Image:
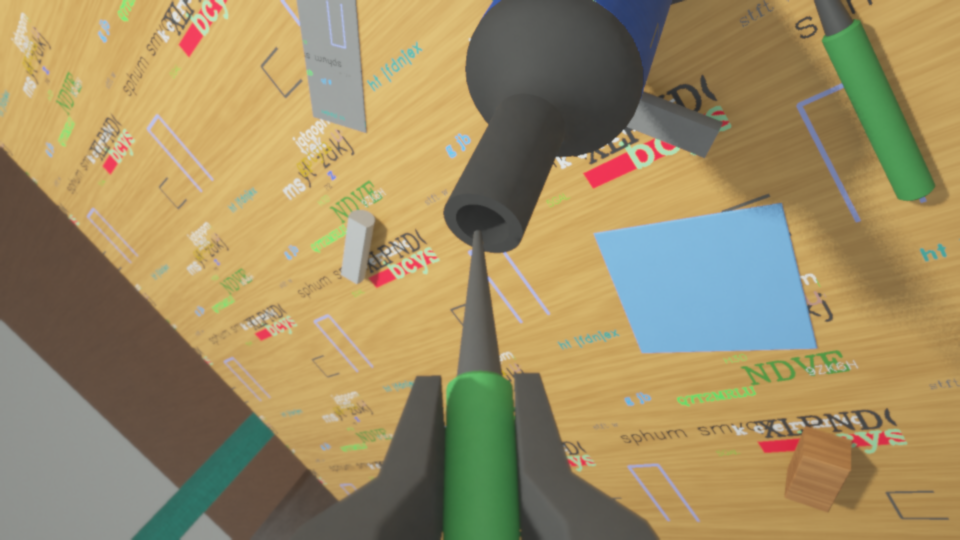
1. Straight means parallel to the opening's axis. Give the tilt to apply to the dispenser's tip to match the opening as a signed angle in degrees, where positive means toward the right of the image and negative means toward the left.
+19.5°
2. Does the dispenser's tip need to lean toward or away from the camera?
It needs to lean toward the camera.
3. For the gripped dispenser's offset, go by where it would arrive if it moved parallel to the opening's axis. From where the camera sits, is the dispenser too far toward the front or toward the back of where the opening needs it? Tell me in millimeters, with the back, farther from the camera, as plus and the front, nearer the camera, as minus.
-4.0 mm
